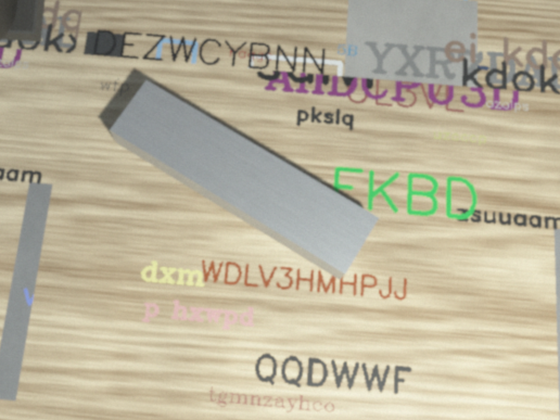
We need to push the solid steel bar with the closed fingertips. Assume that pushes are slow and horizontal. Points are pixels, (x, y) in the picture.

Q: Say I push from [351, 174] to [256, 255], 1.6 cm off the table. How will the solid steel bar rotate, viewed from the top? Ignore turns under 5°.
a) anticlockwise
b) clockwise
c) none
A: b
